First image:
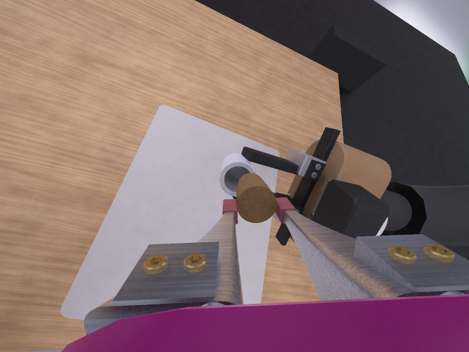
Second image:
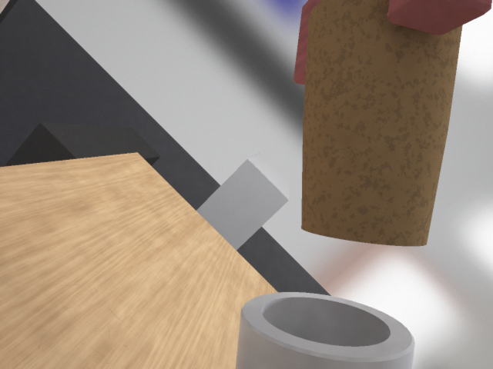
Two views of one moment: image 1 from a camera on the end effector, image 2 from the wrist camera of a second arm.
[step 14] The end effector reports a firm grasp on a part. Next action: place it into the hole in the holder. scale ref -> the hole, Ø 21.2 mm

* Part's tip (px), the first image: (250,185)
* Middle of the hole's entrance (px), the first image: (238,179)
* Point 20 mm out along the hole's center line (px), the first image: (239,188)
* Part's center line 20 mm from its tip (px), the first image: (254,196)
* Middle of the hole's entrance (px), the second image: (323,317)
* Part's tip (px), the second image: (360,234)
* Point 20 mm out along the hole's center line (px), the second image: (334,200)
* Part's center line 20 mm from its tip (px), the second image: (373,101)
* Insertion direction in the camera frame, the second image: [-0.09, 1.00, 0.00]
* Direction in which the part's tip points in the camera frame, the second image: [-0.09, 1.00, 0.00]
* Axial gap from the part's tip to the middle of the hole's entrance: 15.4 mm
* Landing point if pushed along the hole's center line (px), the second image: (351,337)
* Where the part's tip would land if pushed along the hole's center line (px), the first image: (248,178)
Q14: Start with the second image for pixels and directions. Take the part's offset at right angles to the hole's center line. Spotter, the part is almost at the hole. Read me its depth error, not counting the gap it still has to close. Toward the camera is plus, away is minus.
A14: +6.2 mm
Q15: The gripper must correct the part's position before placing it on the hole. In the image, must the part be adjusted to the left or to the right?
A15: To the left
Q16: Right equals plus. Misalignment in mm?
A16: 4.4 mm
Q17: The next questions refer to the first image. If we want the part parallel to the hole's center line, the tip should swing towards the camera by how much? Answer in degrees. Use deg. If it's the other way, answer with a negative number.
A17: 0
